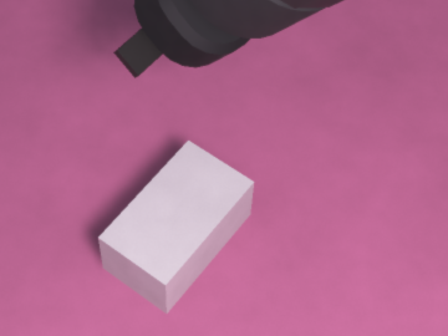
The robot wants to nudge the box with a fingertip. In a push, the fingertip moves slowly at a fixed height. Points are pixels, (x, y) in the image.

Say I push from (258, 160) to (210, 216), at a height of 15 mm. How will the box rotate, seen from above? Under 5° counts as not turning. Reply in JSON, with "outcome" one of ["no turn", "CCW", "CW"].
{"outcome": "CW"}
